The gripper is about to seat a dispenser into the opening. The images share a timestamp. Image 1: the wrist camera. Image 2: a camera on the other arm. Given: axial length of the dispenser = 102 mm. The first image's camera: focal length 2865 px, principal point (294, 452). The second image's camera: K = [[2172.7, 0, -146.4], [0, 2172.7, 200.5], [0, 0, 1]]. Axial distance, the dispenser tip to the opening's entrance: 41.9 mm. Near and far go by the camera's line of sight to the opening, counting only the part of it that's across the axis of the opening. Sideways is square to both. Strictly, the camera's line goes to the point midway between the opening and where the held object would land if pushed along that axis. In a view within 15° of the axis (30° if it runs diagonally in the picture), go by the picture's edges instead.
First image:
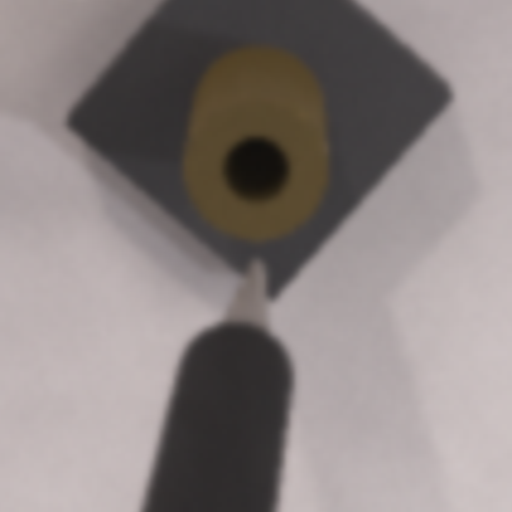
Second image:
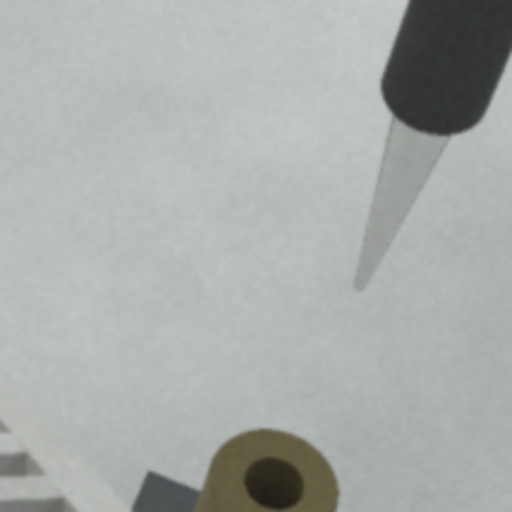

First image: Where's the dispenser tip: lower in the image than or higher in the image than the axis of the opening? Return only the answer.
lower

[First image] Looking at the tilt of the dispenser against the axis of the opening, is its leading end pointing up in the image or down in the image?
up
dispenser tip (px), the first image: (256, 266)
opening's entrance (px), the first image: (256, 169)
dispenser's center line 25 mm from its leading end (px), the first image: (241, 347)
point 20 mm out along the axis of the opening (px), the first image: (254, 209)
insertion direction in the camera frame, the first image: [0.00, -0.29, 0.96]
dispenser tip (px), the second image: (359, 286)
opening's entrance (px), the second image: (274, 483)
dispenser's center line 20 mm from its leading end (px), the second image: (401, 176)
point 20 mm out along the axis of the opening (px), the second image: (308, 394)
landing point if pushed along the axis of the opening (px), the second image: (280, 488)
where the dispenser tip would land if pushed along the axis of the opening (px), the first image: (260, 176)

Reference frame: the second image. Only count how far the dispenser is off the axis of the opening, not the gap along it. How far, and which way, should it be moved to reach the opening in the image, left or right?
0.8 mm left

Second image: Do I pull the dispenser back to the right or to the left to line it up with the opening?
left
